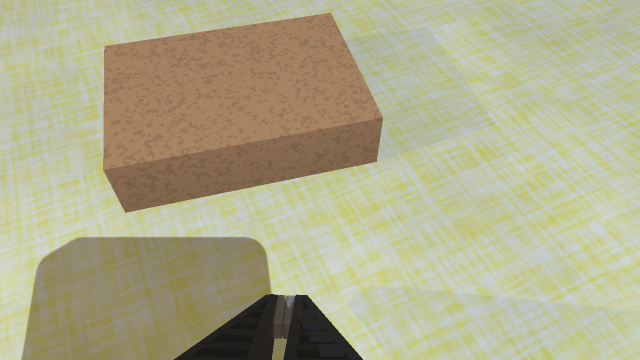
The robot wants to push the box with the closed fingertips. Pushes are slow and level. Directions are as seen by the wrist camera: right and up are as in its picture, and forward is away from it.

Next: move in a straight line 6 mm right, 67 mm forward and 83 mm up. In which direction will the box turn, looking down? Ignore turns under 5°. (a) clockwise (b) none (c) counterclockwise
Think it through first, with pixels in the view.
The push goes from (286, 302) to (310, 69).
In the view, it goes mostly up.
The center of mass is at (238, 102).
The push's line passes right of the center of mass.
Pushing up, right of the center of mass, turns it counterclockwise.
Answer: c
